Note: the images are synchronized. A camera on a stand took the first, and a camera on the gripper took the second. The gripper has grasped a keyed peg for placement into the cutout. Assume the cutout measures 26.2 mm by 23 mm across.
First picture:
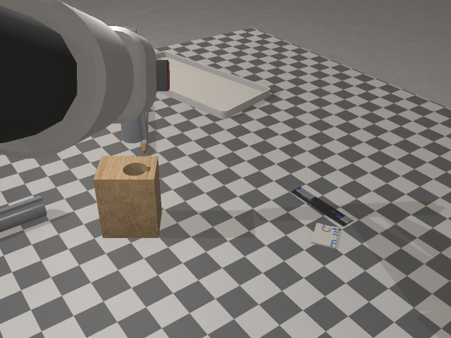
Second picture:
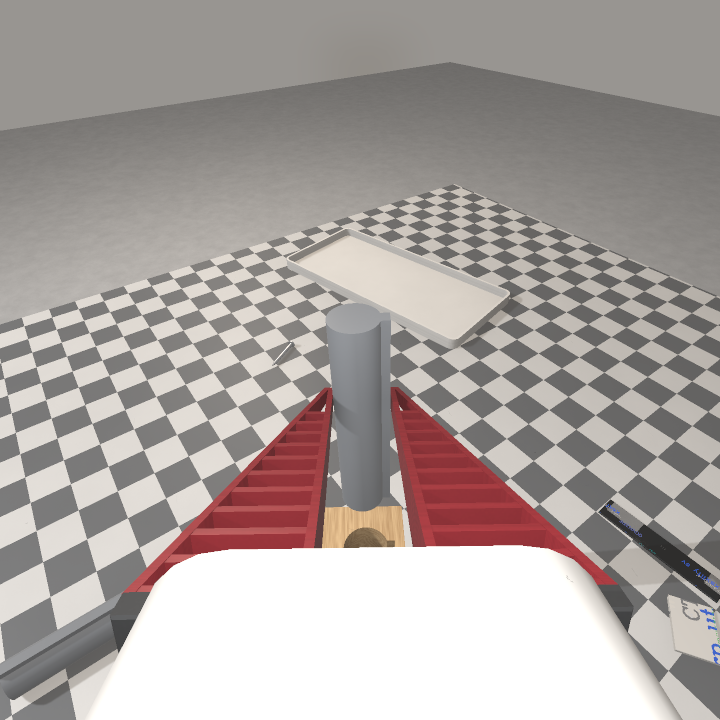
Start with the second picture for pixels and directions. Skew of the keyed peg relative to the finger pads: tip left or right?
right
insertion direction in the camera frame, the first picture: [-0.02, 0.83, 0.55]
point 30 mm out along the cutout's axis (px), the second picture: [366, 516]
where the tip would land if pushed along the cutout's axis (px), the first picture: [135, 160]

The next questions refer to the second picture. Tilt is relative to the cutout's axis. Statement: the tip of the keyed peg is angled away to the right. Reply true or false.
true

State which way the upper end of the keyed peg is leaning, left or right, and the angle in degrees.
Left, 1.7 degrees
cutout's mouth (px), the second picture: [366, 548]
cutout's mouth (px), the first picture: [135, 169]
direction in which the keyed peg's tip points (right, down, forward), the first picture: [0.01, 0.86, 0.51]
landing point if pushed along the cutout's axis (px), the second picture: [362, 520]
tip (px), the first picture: [133, 138]

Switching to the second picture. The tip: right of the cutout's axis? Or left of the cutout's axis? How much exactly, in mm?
1.7 mm left

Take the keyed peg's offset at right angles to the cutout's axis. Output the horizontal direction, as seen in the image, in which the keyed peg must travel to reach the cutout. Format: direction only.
right

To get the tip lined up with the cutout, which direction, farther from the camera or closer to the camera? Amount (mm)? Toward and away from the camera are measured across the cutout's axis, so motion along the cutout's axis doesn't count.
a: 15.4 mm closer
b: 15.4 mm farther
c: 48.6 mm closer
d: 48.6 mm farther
a
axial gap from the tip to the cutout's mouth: 25.0 mm

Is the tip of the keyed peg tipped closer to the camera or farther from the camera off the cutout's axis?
closer

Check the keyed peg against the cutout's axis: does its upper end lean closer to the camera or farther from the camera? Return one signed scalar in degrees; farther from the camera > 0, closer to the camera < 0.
2.9
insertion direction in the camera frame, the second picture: [0.01, 0.75, 0.66]
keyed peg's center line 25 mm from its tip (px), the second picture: [360, 461]
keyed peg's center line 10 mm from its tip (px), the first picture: [132, 129]
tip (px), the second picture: [362, 493]

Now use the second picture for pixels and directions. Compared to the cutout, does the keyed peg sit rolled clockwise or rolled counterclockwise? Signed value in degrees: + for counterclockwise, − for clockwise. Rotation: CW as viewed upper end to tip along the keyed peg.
0.0

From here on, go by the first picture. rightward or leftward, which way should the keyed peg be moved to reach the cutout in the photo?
leftward

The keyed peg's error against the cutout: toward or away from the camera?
Away
